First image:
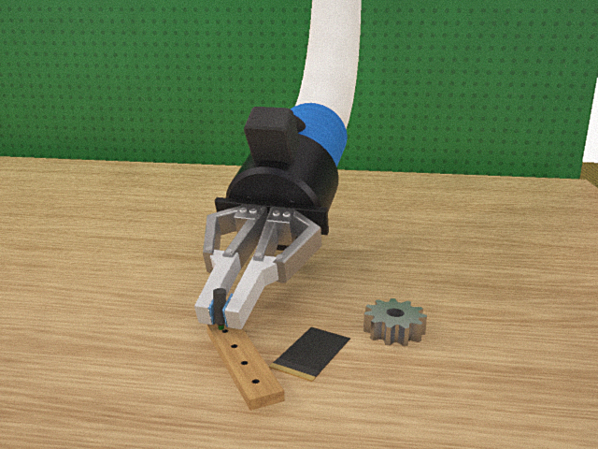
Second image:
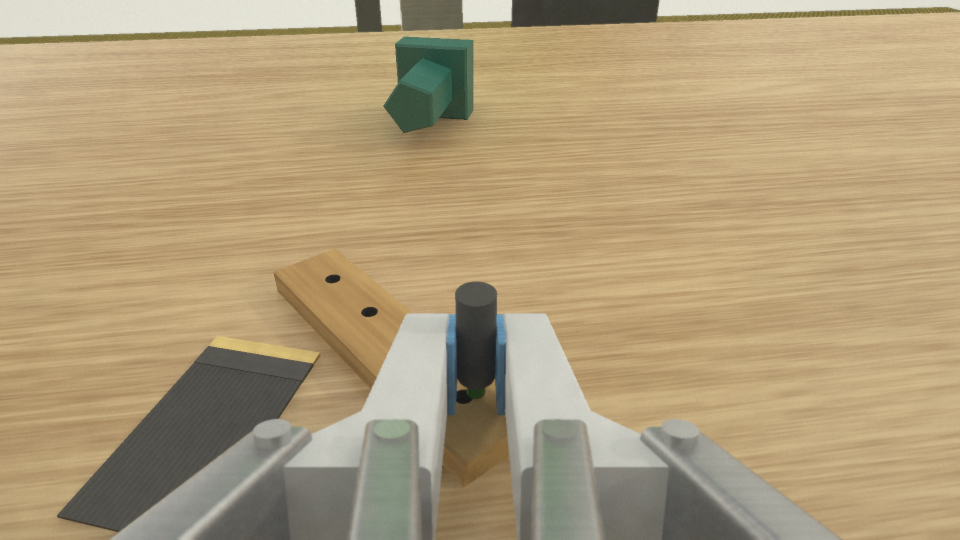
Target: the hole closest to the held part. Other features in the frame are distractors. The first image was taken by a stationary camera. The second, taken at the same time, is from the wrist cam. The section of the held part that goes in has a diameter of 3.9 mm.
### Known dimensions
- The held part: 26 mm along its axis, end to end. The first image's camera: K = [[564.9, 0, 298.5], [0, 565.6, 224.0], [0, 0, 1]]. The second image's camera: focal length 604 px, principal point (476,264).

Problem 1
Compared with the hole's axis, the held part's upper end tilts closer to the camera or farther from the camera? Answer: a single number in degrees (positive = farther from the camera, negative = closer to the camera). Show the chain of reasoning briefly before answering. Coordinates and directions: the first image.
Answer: Tip at (221,328)
20 mm back along its center line: (219,300)
If it were straight, that would be at (219,300)
The difference has a component of 0.0 px farther from the camera
At about 0.74 px/mm, that's 0.0 / 0.74 = 0.0 mm
Its upper end leans asin(0.0 / 20) = 0° that way
So: 0

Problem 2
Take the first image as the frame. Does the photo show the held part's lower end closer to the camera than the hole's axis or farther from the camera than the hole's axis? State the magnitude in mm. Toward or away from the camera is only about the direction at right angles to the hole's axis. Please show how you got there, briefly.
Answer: The first image: tip at (221,328), hole at (225,331)
The second image: tip at (476,392), hole at (463,396)
Let g be the gap along the axis, d the offset away from the first image's camera, and s the offset to the right in the first image
s ≈ -2.4 mm
In the first image it looks 1.8 mm out along the axis: 0.86 g + 0.5 d = 1.8
In the second image it looks 0.7 mm out along the axis: 0.69 g - 0.66 d - 0.28 s = 0.7
Solving: g = 1.3 mm, d = 1.3 mm
So: Farther, 1.3 mm

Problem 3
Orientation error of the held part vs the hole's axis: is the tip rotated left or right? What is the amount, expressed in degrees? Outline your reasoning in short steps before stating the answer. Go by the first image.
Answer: Tip at (221,328)
20 mm back along its center line: (219,300)
If it were straight, that would be at (219,300)
The difference has a component of 0.0 px right
At about 1.63 px/mm, that's 0.0 / 1.63 = 0.0 mm
Its upper end leans asin(0.0 / 20) = 0° that way
So: 0°

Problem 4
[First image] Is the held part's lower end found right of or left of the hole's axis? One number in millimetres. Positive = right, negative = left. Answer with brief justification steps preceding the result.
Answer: Tip at (221,328), hole at (225,331)
Gap along the axis ≈ 1.3 mm
Pushed straight in, it lands at (221,330)
Its miss has a component of 3.8 px left
Scale that way ≈ 1.6 px/mm
Offset = 3.8 / 1.6 = 2.4 mm
So: -2.4
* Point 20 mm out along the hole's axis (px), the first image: (223,302)
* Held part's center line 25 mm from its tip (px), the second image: (476,299)
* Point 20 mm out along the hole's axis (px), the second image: (462,324)
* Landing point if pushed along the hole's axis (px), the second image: (476,397)
